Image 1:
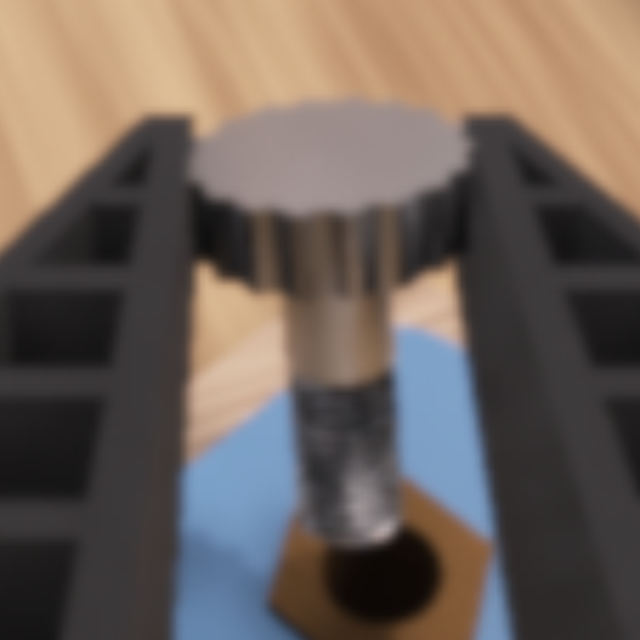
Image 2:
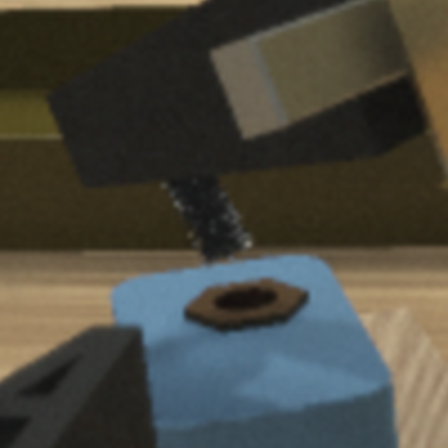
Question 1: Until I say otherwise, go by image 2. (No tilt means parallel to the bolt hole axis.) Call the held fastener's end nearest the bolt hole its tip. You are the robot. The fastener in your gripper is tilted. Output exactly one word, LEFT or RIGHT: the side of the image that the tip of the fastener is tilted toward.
RIGHT

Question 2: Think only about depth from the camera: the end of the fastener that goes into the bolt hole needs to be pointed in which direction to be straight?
Away from the camera

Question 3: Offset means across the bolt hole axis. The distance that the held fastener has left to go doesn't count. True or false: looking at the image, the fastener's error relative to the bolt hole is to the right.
False

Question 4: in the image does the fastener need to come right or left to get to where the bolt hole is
right

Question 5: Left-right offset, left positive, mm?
1.6 mm

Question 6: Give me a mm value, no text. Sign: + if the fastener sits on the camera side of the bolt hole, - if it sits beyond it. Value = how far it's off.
2.1

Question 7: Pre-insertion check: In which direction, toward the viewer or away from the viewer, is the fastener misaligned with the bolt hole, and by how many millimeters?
Toward the viewer, 2.1 mm

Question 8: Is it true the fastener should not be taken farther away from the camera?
No
